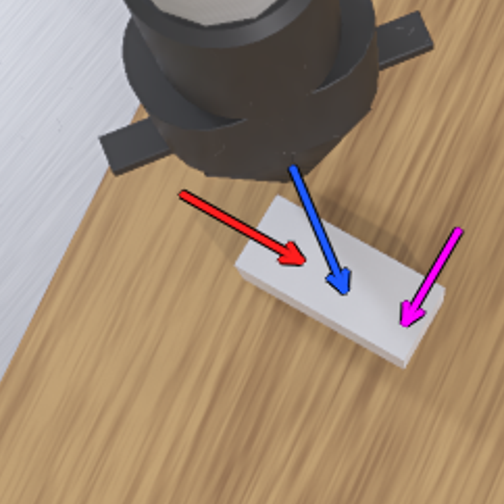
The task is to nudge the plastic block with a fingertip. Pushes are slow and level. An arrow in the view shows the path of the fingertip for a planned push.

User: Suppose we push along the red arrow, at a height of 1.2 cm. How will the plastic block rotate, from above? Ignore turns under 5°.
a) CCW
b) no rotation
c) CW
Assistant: b
